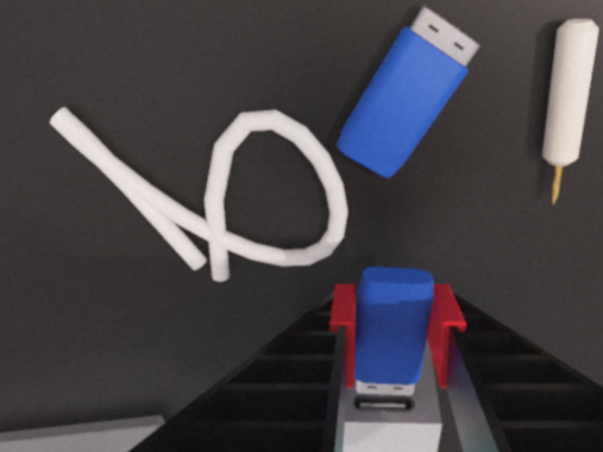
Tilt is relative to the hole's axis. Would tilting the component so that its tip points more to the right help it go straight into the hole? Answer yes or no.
yes
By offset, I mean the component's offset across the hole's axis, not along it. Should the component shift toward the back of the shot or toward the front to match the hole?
Toward the back
